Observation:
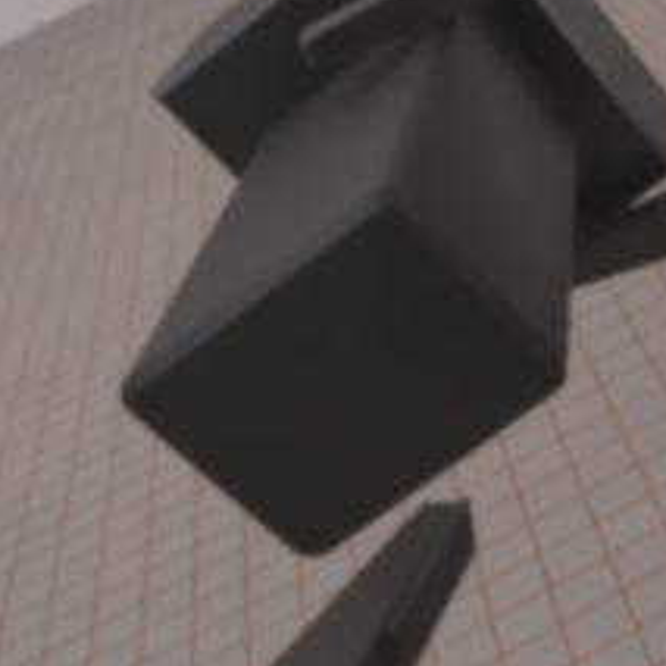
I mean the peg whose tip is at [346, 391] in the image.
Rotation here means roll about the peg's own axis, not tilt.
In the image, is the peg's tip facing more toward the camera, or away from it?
Toward
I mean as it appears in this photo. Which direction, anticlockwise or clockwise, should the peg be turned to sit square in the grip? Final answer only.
Clockwise
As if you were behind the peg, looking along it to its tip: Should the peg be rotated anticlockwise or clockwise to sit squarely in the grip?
Anticlockwise
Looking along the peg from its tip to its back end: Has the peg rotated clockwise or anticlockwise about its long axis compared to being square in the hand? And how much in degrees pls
20 degrees anticlockwise
